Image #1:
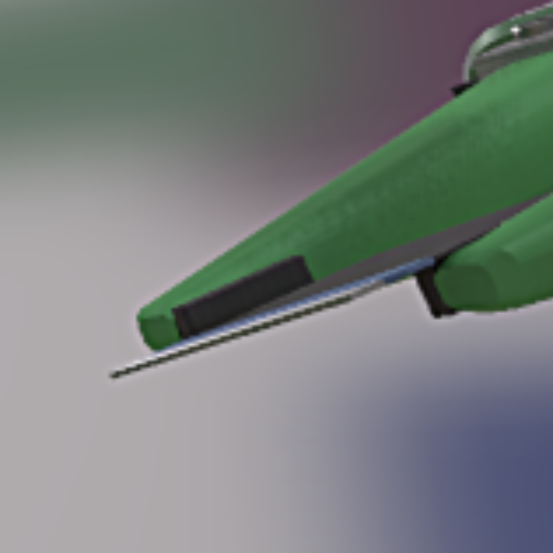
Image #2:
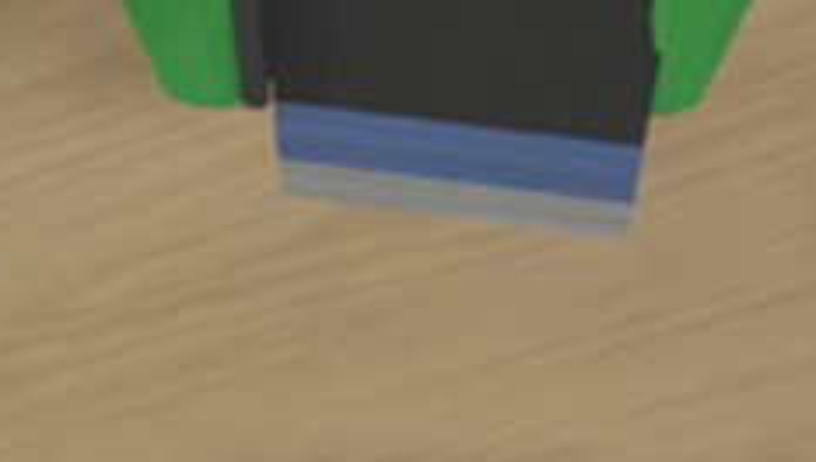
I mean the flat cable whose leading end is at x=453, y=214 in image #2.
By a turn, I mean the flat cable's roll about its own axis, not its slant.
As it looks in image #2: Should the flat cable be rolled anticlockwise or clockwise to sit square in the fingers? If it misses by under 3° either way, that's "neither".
Anticlockwise
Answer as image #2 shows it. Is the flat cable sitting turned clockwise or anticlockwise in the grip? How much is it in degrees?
Clockwise, 8°
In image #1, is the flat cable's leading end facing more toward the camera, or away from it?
Toward
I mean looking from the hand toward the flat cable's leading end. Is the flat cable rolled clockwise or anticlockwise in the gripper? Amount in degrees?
Clockwise, 8°
